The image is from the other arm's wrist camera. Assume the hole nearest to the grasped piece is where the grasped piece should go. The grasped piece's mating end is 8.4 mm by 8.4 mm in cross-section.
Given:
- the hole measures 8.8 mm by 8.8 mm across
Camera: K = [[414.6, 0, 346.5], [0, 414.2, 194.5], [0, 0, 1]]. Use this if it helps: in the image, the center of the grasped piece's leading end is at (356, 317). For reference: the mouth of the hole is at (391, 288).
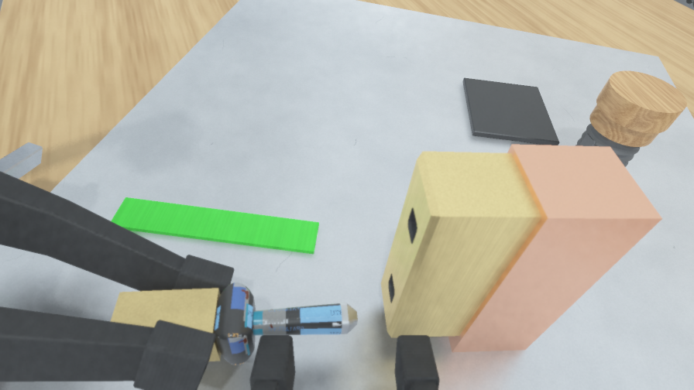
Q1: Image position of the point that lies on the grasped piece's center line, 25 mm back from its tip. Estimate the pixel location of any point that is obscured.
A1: (283, 321)
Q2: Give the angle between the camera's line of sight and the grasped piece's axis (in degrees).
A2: 82
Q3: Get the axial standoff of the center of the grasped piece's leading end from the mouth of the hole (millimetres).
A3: 13.7
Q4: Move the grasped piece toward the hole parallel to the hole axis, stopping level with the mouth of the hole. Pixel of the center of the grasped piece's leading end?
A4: (395, 317)
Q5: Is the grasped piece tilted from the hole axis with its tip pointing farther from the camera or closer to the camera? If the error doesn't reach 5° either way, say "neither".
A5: neither
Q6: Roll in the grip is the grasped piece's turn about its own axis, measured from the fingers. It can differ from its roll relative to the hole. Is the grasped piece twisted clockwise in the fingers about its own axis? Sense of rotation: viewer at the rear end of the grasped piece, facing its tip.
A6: yes
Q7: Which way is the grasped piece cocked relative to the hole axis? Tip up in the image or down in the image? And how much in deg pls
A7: 1° up
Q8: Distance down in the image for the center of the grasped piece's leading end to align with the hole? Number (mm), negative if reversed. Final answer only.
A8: -9.9
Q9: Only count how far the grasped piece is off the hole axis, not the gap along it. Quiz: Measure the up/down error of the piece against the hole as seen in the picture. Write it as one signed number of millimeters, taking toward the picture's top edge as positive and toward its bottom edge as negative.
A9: -9.9 mm
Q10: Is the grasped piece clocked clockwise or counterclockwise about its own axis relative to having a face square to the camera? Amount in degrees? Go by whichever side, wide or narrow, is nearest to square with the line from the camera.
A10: 27° counterclockwise
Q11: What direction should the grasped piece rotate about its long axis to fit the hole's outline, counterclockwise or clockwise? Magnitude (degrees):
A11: 2° clockwise
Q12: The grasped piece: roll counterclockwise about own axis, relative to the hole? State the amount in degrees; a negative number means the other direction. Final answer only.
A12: 2
